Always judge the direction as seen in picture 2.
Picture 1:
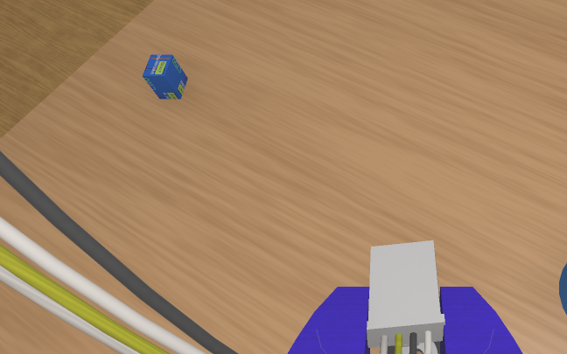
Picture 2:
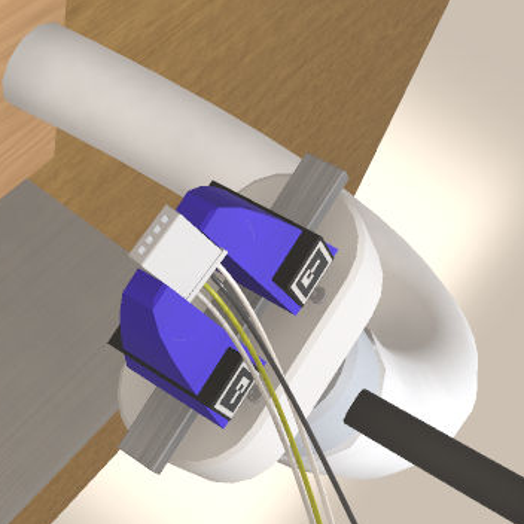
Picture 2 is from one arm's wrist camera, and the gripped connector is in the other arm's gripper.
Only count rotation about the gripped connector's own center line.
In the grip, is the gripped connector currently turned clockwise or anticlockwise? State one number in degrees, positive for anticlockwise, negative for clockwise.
-6.6
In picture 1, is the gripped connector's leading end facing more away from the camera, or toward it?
Away
